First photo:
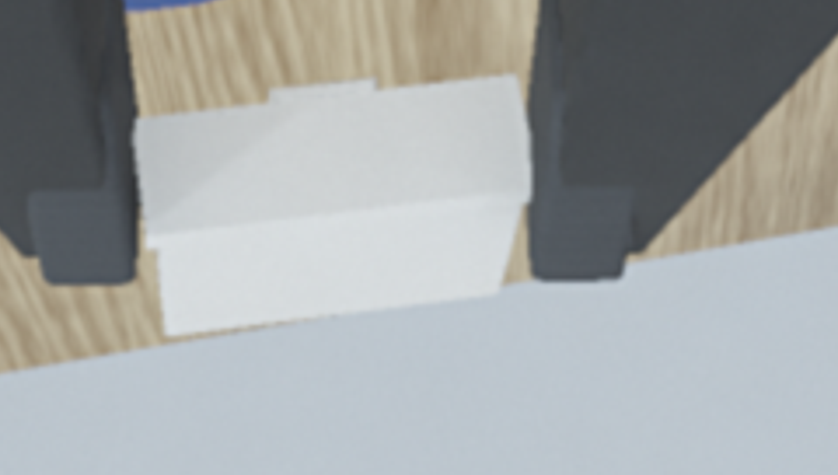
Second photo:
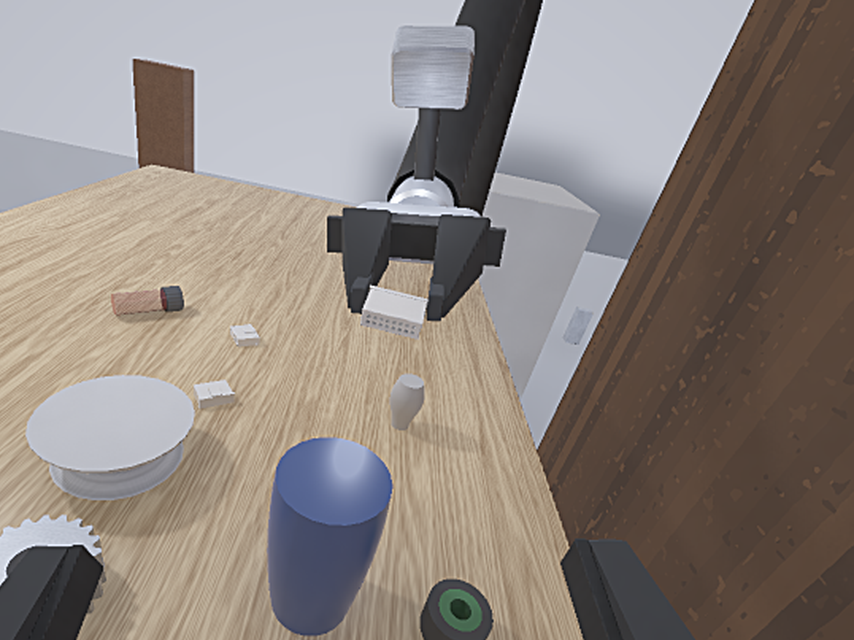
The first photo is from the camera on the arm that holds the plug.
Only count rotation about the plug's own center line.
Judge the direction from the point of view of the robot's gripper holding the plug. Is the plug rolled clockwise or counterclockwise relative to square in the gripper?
counterclockwise
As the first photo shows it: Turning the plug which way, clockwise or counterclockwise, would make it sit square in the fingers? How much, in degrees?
8° clockwise
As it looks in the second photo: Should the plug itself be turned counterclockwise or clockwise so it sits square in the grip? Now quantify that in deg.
8° counterclockwise
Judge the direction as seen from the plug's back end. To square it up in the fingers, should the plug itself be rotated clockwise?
yes
